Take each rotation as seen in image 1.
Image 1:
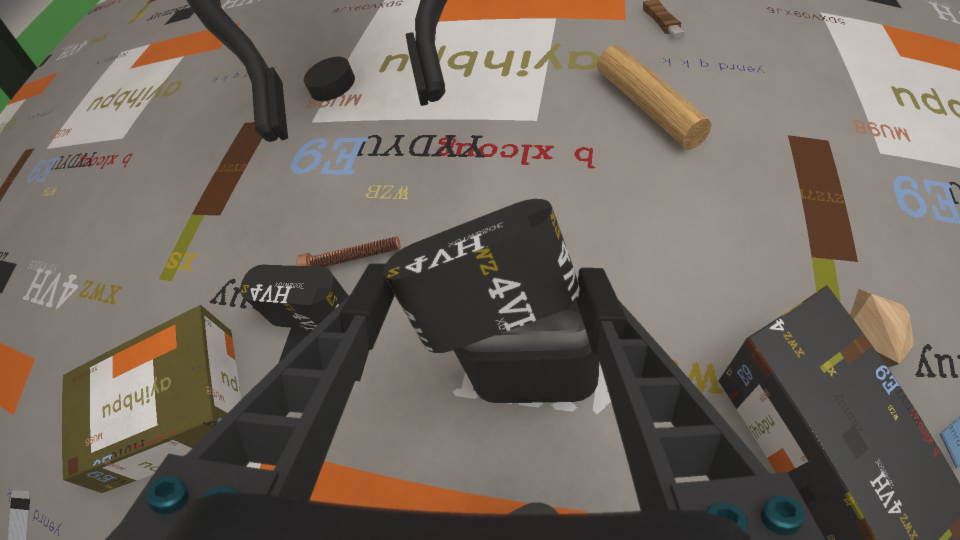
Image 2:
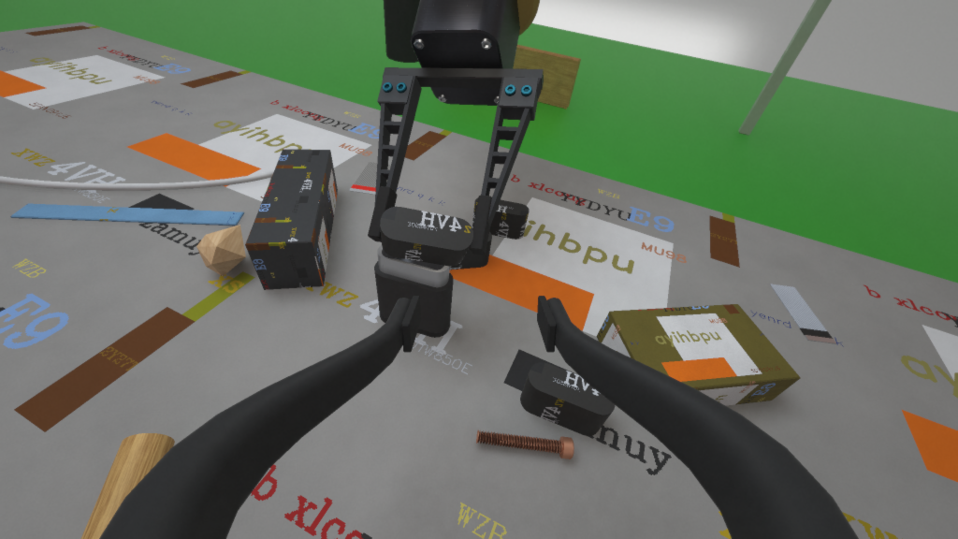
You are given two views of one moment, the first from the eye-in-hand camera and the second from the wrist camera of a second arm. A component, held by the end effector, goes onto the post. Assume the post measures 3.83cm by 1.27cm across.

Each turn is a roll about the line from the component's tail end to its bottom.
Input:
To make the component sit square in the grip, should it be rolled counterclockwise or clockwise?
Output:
clockwise
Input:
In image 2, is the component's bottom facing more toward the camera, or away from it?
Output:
away
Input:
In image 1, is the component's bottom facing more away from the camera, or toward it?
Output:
away
